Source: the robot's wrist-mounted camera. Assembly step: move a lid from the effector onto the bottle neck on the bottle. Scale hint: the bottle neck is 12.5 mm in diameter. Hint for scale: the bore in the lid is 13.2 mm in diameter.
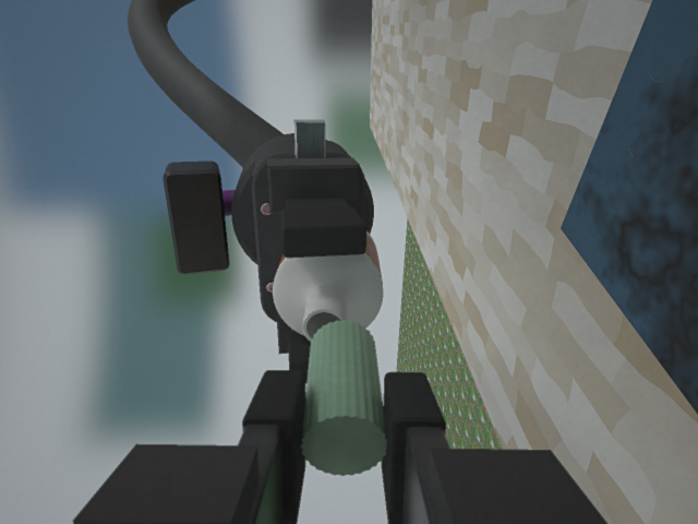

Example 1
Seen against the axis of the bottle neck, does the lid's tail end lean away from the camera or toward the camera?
Away
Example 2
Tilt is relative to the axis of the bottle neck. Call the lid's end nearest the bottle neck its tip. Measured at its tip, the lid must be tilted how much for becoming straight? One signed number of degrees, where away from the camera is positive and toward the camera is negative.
+3°
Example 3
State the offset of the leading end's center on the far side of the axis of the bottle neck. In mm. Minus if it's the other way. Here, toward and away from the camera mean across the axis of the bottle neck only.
-1
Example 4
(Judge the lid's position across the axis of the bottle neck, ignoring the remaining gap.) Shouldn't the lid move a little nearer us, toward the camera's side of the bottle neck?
No
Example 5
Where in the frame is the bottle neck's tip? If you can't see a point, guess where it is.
(324, 328)
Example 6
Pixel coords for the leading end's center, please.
(343, 347)
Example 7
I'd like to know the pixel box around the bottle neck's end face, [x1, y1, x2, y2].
[302, 308, 346, 346]
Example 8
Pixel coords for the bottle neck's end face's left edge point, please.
(302, 326)
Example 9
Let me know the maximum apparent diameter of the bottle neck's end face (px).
45
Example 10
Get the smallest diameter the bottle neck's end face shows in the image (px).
38
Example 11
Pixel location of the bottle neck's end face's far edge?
(323, 346)
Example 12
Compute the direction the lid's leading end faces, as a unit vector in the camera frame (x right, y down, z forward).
[-0.02, -0.45, 0.89]
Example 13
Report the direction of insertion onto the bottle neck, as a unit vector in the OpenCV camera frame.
[0.00, -0.41, 0.91]
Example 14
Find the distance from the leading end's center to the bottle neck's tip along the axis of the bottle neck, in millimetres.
9
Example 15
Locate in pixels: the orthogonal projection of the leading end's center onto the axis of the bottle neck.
(322, 347)
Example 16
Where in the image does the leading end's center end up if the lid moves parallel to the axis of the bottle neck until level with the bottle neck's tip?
(343, 327)
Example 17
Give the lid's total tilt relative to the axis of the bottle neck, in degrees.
3
